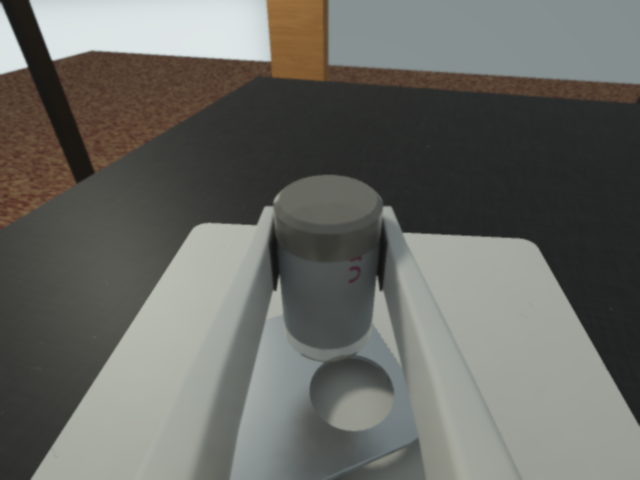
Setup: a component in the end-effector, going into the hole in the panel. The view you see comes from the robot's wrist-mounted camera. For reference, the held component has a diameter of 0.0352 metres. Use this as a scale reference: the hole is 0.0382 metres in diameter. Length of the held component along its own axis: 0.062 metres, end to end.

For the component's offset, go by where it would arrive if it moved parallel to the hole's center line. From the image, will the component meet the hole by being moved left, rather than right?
No
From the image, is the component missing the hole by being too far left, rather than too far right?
Yes
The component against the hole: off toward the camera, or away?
away
